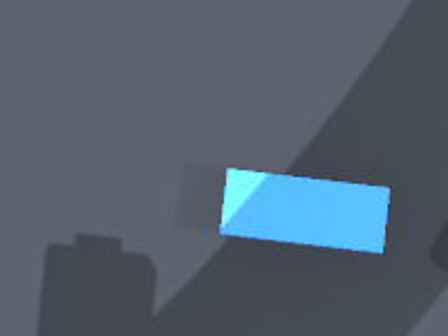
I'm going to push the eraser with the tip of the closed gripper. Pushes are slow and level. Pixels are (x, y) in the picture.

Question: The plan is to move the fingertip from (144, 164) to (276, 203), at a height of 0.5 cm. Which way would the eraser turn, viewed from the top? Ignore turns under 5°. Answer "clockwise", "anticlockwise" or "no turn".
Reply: no turn
